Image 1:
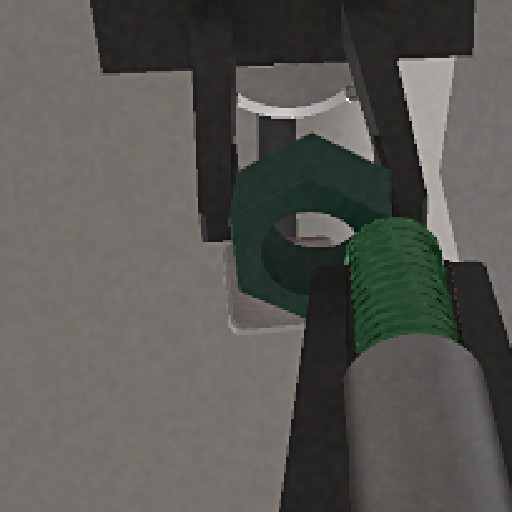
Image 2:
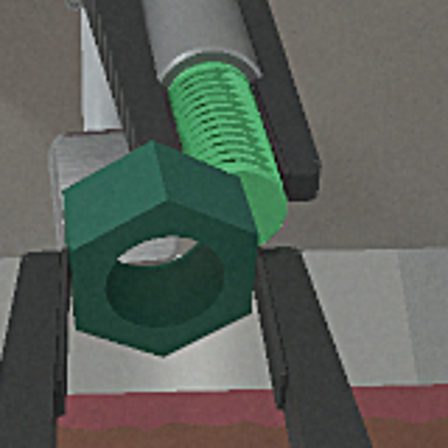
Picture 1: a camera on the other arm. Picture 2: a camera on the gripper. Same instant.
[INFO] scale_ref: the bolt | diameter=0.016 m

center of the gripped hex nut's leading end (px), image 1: (312, 255)
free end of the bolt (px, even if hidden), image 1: (392, 257)
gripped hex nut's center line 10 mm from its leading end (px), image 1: (315, 220)
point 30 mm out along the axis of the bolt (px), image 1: (379, 171)
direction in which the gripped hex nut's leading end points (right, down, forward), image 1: [0.01, 0.67, -0.75]
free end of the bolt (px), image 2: (236, 212)
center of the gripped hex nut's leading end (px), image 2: (151, 222)
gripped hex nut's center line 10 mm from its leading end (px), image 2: (161, 267)
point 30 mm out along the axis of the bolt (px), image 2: (268, 341)
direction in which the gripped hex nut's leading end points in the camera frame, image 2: [-0.17, -0.71, 0.68]
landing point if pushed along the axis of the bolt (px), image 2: (150, 216)
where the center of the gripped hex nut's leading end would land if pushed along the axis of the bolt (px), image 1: (312, 260)

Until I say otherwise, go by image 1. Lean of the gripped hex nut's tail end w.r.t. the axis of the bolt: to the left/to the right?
right

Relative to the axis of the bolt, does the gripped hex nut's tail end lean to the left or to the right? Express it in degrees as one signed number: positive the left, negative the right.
-4

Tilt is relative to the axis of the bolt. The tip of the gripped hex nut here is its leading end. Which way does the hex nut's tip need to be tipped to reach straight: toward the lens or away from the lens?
Toward the lens, by 5°.

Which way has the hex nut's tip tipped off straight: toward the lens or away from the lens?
Away from the lens, by 5°.

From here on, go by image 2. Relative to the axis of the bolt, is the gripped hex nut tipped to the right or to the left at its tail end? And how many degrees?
3° right

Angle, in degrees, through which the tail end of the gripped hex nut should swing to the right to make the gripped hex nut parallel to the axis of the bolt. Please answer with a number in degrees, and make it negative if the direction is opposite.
-3
